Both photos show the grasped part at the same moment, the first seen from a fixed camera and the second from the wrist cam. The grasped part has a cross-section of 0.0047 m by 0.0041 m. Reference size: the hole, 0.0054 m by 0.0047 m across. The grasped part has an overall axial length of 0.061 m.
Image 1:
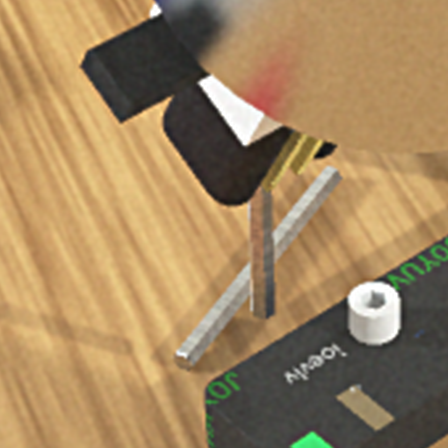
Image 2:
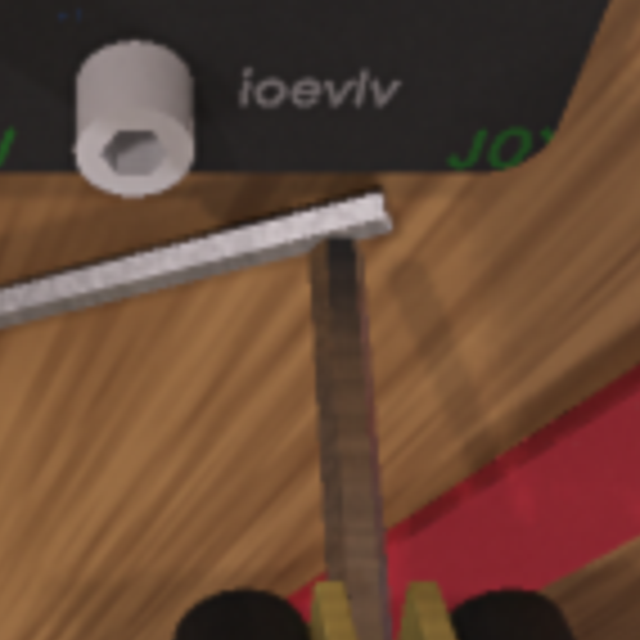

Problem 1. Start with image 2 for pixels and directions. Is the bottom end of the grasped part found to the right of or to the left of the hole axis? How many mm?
16 mm right
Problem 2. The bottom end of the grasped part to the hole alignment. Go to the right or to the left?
Left
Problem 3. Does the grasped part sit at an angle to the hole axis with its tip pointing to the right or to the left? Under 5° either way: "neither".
neither
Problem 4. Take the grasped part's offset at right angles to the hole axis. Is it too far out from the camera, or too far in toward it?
Too far out from the camera, 13 mm.
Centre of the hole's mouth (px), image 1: (373, 299)
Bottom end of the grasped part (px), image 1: (263, 312)
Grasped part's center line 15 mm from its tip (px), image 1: (261, 249)
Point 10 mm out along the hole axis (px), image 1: (373, 258)
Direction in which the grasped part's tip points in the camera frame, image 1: [0.02, 0.86, 0.50]
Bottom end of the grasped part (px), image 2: (335, 249)
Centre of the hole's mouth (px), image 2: (134, 153)
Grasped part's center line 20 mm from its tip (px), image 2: (349, 453)
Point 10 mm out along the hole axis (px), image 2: (135, 258)
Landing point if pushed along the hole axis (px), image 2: (335, 248)
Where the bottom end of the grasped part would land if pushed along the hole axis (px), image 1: (263, 312)
